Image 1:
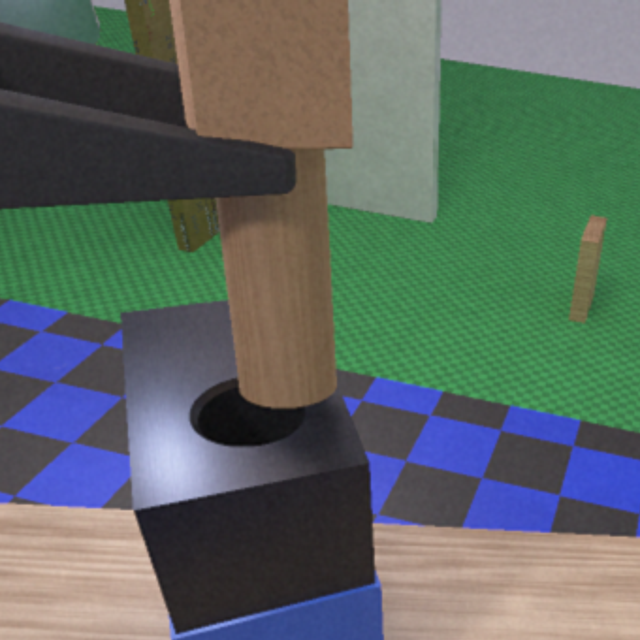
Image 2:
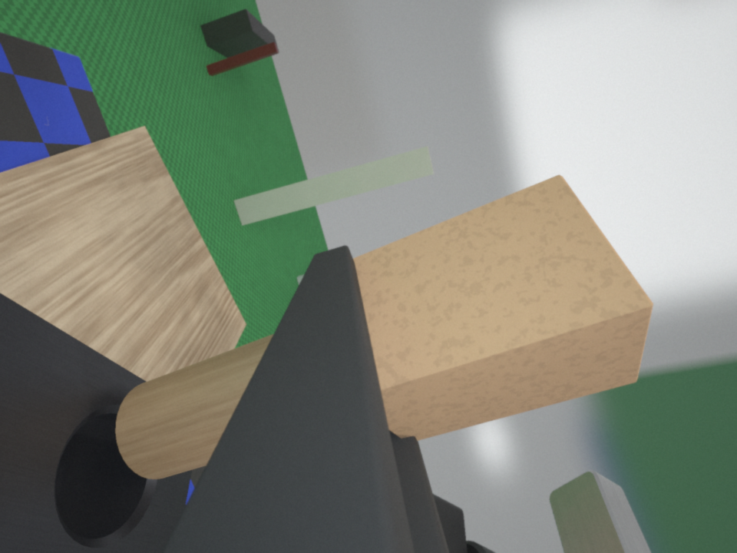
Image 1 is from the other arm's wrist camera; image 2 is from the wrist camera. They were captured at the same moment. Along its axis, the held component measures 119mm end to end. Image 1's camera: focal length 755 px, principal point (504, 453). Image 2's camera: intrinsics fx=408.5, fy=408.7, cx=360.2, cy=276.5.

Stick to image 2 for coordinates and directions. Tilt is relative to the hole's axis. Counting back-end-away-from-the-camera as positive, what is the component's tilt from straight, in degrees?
-7 degrees

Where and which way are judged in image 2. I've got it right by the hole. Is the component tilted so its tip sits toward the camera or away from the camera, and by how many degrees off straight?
Tip away from the camera, 7°

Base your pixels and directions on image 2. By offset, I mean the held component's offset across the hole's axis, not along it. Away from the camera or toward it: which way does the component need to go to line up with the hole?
toward

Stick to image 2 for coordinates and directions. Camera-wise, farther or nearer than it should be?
Farther

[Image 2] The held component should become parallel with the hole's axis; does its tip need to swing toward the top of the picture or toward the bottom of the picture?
up

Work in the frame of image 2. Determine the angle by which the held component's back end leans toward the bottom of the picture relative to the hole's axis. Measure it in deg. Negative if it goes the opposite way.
-6
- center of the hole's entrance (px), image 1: (251, 409)
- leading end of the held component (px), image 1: (288, 385)
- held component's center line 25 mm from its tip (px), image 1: (281, 301)
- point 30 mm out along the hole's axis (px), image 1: (235, 318)
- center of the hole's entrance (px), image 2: (114, 471)
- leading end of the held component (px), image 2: (157, 427)
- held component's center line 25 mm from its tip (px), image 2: (230, 403)
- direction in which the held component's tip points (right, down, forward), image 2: [-0.90, 0.35, 0.25]
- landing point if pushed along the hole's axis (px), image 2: (133, 432)
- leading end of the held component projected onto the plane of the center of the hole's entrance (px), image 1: (291, 408)
